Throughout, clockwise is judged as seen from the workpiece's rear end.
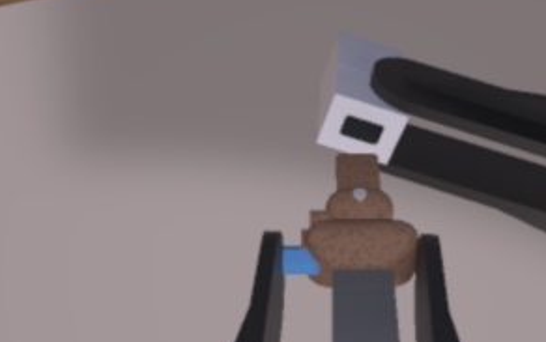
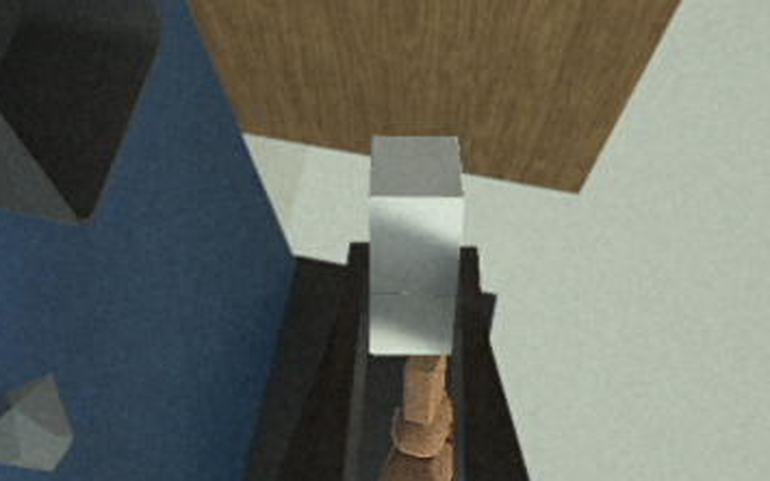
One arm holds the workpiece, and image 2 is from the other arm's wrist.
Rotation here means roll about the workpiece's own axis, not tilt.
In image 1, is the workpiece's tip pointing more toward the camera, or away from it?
Away
